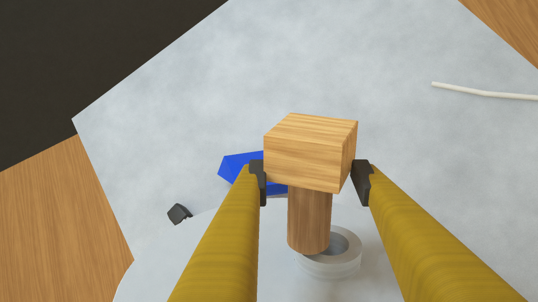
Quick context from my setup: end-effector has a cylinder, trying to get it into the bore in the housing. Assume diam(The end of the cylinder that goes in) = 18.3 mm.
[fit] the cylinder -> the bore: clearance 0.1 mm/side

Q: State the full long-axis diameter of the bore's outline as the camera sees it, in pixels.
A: 42 px
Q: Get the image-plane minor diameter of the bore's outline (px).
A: 24 px
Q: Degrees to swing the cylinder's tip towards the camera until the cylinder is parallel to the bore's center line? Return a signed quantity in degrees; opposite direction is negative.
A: 0
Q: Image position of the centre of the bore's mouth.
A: [328, 242]
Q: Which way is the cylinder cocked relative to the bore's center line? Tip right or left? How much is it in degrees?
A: 0 degrees
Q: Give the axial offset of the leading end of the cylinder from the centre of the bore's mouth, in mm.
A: 2.5 mm
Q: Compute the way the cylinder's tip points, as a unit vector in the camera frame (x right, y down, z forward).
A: [0.00, 0.92, 0.39]
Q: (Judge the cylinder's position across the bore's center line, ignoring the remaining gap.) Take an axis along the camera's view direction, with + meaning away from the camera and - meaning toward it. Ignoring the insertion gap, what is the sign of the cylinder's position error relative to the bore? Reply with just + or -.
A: -
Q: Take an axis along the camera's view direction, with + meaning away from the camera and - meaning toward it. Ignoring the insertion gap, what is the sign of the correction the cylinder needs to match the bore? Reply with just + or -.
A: +
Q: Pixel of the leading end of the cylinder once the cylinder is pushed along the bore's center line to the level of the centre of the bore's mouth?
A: [307, 249]
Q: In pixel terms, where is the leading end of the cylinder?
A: [307, 244]
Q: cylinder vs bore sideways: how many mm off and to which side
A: 8.9 mm, left
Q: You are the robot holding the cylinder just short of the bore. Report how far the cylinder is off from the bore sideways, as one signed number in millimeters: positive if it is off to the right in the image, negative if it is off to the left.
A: -8.9 mm
